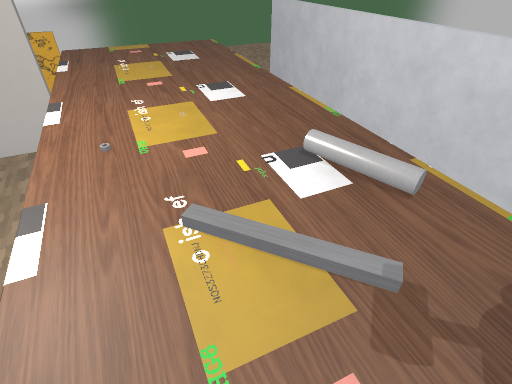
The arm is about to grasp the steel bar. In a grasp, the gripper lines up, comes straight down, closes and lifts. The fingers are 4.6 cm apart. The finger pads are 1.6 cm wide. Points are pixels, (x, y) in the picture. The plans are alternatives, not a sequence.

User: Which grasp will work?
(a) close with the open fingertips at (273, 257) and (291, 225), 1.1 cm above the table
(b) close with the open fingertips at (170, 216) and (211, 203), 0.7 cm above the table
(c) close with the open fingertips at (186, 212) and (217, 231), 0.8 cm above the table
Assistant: (a)
